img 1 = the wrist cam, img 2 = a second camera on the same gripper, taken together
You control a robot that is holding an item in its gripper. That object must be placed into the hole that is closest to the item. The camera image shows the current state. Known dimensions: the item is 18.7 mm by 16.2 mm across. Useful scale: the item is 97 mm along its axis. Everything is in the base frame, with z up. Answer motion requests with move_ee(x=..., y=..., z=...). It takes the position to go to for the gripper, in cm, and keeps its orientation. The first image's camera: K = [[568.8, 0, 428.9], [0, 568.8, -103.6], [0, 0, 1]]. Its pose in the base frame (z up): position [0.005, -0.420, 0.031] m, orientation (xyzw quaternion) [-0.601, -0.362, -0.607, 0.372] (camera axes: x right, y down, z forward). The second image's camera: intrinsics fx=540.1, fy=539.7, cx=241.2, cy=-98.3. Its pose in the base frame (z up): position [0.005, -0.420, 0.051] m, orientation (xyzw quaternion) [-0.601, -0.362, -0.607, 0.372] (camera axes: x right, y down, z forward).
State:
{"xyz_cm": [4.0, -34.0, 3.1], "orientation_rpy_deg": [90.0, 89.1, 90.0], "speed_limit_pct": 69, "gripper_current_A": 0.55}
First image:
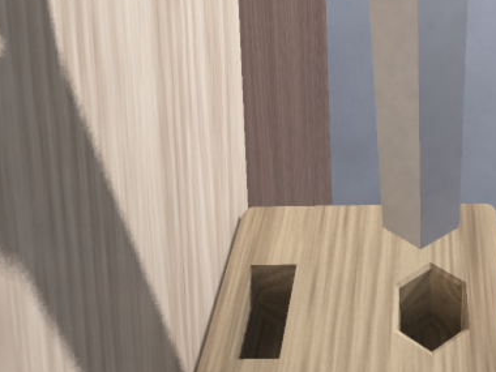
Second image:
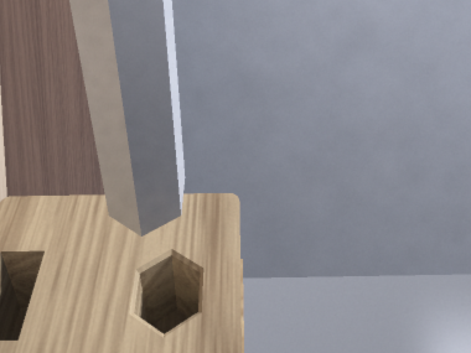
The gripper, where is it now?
[4.0, -34.0, 3.1]
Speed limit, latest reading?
69%
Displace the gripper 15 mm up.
move_ee(x=4.0, y=-34.0, z=4.6)
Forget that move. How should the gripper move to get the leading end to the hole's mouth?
move_ee(x=7.8, y=-34.1, z=3.3)
